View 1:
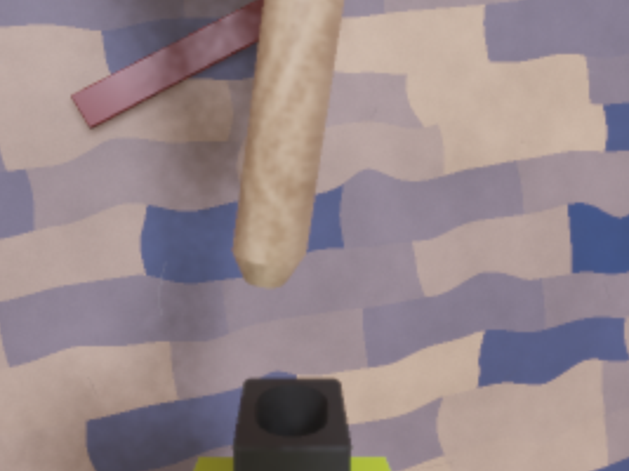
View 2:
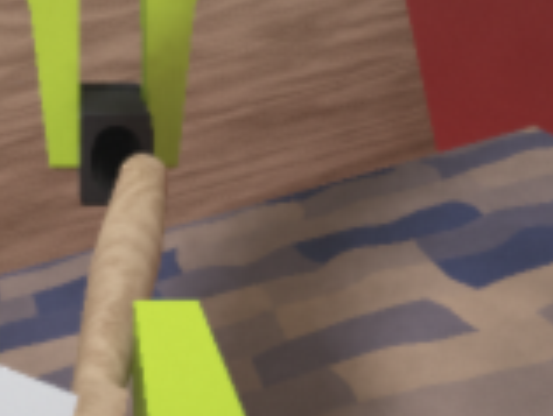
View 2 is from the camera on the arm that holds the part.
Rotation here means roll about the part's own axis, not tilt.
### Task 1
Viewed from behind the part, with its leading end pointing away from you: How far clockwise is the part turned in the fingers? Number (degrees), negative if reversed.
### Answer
17

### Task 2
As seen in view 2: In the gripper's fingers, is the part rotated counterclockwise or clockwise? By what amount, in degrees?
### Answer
17° clockwise

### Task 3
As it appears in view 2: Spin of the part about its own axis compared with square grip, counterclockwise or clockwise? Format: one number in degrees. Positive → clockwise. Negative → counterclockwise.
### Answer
17

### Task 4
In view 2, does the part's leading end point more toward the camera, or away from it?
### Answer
Away
